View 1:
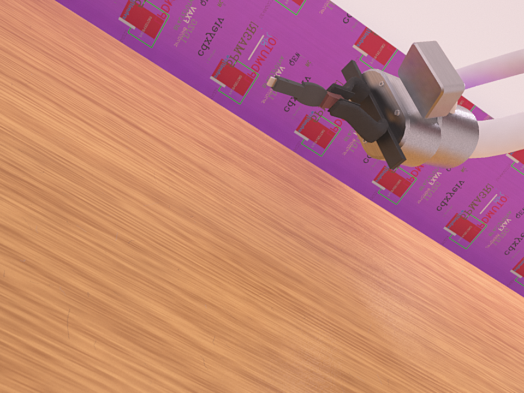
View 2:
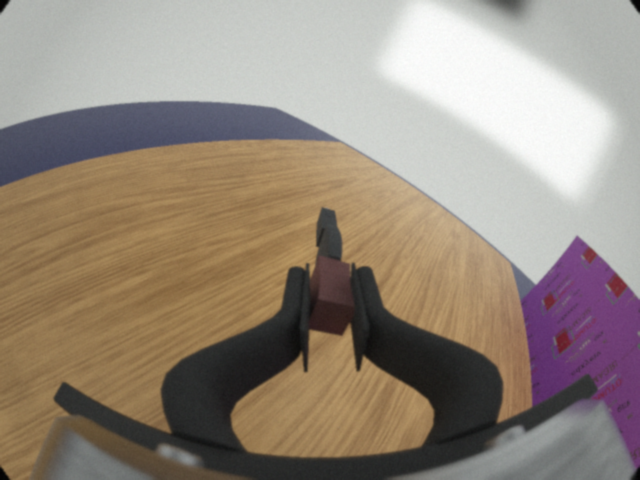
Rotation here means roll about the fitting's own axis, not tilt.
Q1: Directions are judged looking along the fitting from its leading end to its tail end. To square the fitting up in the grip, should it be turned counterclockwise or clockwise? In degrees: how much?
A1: Clockwise, 17°
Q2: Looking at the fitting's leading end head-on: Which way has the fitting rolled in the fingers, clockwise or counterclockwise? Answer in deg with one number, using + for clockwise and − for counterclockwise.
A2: -17
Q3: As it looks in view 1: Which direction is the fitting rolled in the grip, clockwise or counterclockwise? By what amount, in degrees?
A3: Counterclockwise, 17°
